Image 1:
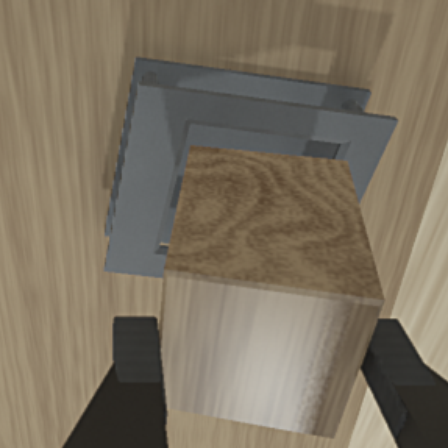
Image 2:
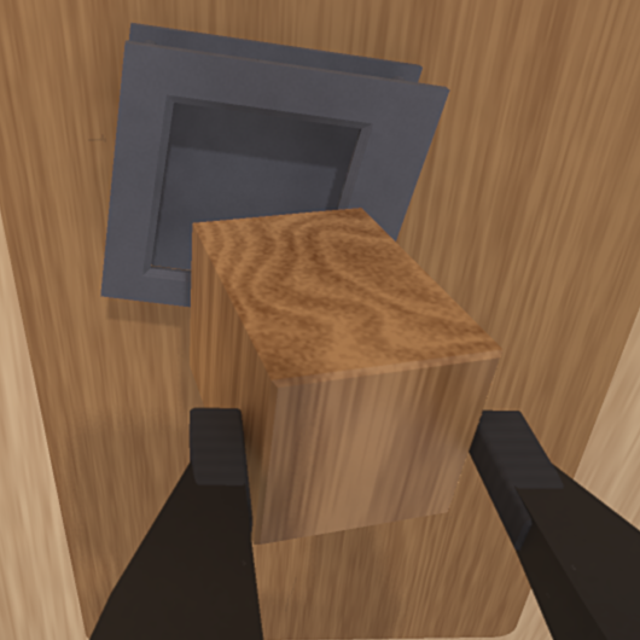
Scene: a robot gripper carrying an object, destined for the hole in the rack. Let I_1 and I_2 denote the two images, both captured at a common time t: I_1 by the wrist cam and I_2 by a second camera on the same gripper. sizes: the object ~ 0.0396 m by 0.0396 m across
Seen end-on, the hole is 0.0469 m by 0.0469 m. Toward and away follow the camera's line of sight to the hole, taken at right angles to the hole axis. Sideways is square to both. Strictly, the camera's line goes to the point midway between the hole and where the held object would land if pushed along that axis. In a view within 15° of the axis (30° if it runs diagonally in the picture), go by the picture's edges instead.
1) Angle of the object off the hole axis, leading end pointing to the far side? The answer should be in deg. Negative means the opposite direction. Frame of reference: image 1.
+5.7
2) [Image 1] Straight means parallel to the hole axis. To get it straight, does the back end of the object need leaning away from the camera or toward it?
Away from the camera
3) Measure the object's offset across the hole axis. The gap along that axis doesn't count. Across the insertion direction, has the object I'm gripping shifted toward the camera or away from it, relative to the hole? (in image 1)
It has shifted toward the camera.
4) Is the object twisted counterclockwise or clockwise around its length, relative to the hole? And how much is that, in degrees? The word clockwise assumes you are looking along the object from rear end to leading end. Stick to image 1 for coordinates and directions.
7.8 deg counterclockwise
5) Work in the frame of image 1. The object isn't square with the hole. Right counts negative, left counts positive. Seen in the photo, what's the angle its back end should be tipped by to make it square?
-10.6°
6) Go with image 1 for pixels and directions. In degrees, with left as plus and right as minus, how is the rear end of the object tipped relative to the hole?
+10.6°
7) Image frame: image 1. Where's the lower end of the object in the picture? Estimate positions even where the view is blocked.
(255, 214)
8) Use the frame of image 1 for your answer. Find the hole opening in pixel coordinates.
(245, 201)
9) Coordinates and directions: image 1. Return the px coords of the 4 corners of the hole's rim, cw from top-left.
(190, 125), (342, 146), (292, 265), (159, 249)
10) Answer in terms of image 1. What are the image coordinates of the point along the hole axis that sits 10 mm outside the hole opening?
(251, 218)
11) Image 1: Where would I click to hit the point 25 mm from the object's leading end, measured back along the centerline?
(254, 269)
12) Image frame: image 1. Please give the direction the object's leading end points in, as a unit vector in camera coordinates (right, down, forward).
[0.22, -0.55, 0.81]
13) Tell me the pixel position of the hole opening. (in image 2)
(250, 205)
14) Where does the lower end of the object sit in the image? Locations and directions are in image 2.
(270, 288)
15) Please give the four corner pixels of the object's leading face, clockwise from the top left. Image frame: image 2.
(195, 224), (355, 209), (333, 341), (192, 359)
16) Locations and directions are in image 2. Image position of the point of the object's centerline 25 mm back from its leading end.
(308, 350)
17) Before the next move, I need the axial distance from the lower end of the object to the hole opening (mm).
24
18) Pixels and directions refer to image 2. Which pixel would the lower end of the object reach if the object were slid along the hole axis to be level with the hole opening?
(260, 241)
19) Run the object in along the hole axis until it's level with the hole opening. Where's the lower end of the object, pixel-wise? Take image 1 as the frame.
(239, 172)
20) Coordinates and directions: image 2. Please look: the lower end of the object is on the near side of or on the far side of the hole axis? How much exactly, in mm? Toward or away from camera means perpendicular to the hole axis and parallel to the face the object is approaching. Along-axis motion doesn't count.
11 mm to the far side
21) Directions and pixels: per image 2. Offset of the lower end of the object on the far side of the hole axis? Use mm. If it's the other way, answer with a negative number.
+11
